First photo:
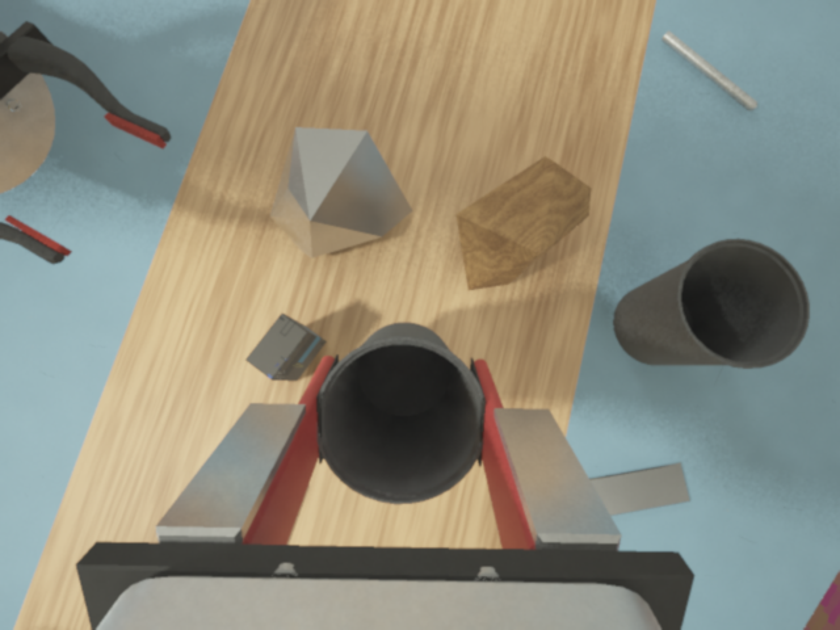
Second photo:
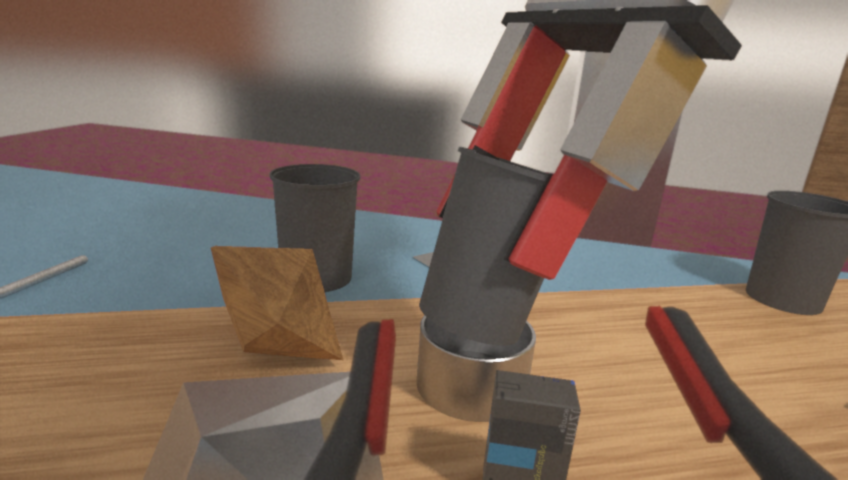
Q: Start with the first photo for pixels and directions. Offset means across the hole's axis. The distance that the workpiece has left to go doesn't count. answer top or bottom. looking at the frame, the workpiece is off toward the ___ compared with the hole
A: top

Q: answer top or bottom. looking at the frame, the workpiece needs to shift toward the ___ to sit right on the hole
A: bottom

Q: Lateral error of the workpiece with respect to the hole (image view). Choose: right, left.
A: Left

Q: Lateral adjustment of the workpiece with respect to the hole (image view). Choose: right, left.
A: Right

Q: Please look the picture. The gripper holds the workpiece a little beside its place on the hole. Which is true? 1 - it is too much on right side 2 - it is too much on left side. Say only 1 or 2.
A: 2

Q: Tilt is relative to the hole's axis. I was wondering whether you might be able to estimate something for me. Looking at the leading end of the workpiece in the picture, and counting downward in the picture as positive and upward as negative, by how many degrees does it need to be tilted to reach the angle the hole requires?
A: +15°

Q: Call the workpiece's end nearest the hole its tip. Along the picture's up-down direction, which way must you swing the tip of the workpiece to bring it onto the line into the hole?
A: Downward
